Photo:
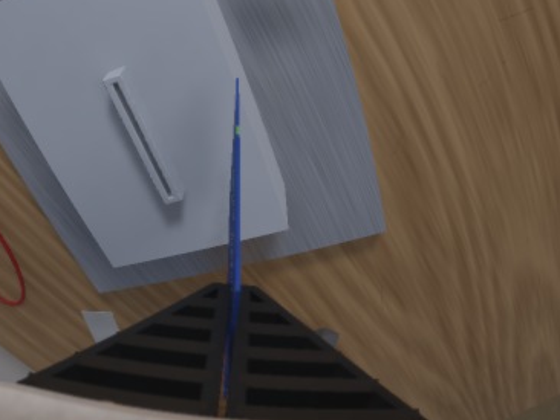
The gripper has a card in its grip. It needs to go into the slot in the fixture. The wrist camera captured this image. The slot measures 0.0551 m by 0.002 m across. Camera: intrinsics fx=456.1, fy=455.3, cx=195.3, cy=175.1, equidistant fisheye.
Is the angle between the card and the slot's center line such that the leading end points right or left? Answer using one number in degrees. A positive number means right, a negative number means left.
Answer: -4
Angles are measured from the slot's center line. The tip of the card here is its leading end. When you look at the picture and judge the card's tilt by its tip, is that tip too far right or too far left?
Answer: The tip is too far left.
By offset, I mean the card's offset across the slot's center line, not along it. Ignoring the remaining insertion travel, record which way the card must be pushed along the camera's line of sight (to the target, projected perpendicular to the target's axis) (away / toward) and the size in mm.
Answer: Away, 16.3 mm
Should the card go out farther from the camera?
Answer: Yes
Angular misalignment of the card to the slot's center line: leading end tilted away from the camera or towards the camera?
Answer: towards
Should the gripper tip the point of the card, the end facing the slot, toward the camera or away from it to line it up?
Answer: Away from it
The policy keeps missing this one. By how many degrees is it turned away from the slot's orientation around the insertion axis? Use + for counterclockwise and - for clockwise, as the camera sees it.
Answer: -22°
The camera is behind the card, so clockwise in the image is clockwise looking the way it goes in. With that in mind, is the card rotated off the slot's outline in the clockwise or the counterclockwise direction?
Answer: It's rotated off in the clockwise direction.
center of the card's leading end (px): (233, 143)
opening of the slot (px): (143, 144)
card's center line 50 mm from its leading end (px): (232, 244)
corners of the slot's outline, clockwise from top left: (112, 86), (117, 84), (172, 196), (168, 197)
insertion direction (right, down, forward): [0.11, -0.54, 0.84]
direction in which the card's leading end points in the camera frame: [0.07, -0.63, 0.77]
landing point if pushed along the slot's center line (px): (234, 131)
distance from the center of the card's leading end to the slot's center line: 37.1 mm
